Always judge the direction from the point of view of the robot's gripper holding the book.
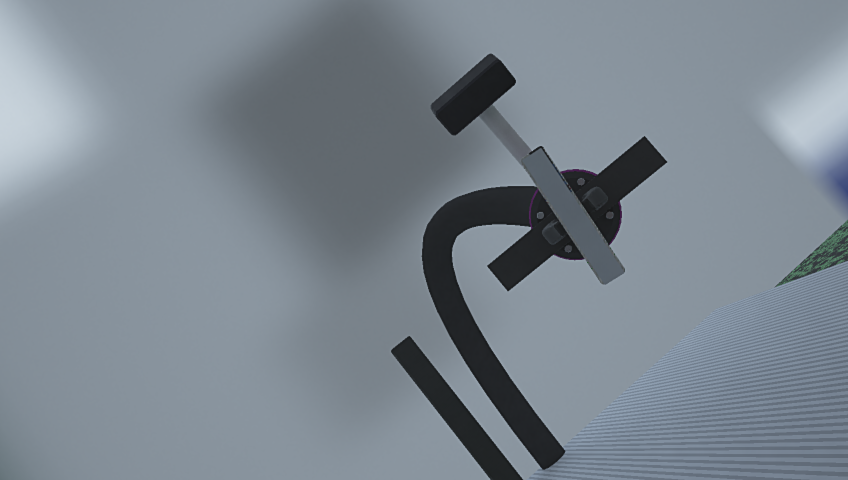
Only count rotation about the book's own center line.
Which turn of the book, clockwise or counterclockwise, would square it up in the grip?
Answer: Clockwise
